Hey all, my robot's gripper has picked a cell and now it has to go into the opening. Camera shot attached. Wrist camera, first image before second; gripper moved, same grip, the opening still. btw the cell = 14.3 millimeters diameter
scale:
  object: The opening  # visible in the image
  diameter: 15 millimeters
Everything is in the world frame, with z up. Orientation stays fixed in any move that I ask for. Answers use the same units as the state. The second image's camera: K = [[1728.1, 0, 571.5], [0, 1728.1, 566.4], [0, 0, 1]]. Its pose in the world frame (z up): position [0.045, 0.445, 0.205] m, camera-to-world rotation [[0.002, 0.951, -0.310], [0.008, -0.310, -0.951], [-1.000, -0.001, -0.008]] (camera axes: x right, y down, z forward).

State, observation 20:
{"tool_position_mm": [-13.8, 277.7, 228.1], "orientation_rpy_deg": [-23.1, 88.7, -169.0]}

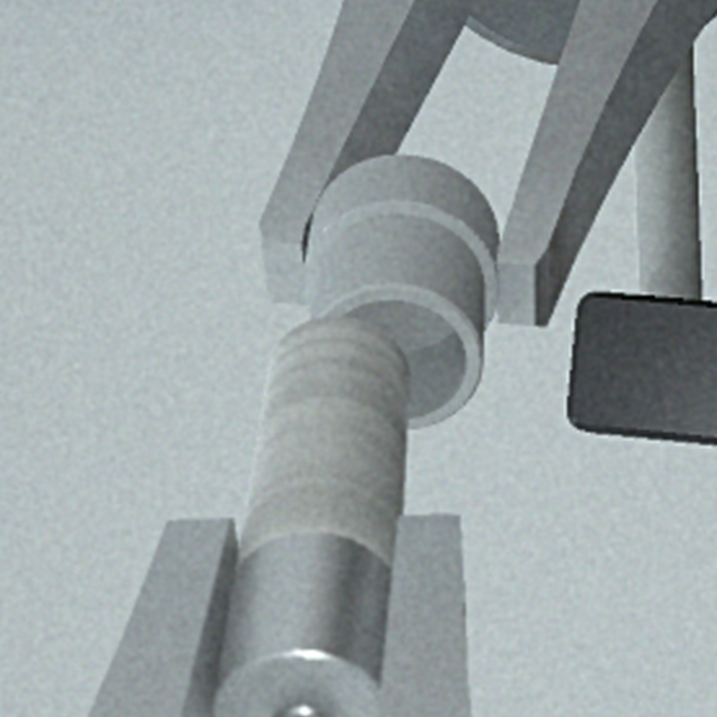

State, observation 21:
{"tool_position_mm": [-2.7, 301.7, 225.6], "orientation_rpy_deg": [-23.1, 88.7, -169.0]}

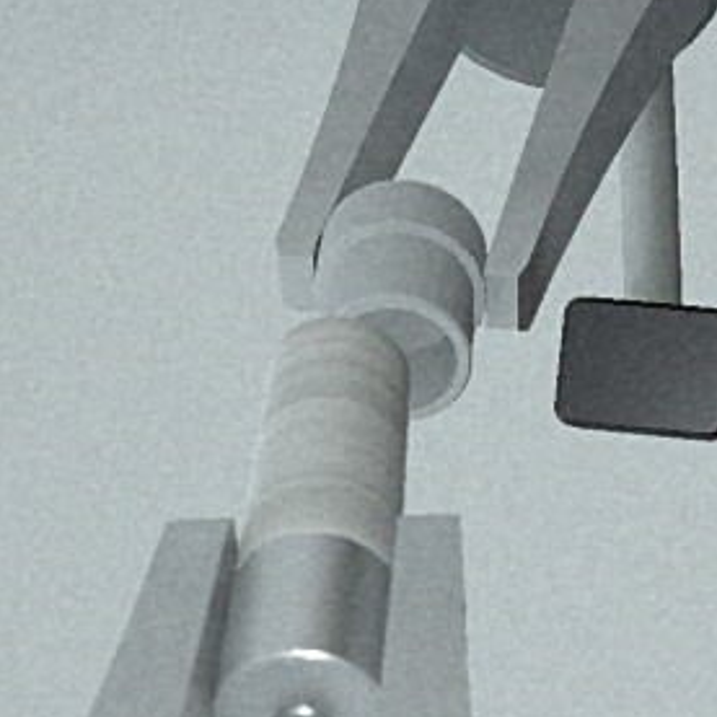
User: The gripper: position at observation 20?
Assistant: [-13.8, 277.7, 228.1]
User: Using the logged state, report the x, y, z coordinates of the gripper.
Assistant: [-2.7, 301.7, 225.6]
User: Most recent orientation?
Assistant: [-23.1, 88.7, -169.0]
